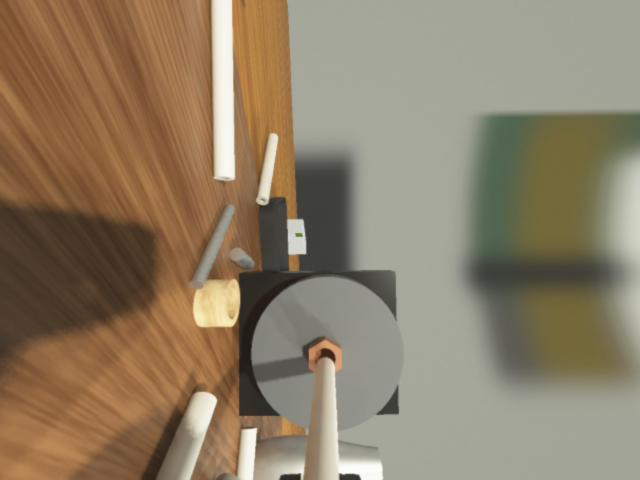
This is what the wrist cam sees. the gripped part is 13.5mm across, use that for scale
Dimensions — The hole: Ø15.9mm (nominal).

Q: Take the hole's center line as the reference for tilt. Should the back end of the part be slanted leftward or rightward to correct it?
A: It should be slanted rightward.
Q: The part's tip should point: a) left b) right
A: a
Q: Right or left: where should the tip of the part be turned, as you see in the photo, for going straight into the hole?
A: left
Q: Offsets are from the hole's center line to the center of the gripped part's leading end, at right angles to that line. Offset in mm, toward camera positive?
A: -5.6 mm
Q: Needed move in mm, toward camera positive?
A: 5.6 mm
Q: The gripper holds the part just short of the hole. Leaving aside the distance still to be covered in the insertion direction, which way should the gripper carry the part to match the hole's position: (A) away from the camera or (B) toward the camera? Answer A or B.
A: B
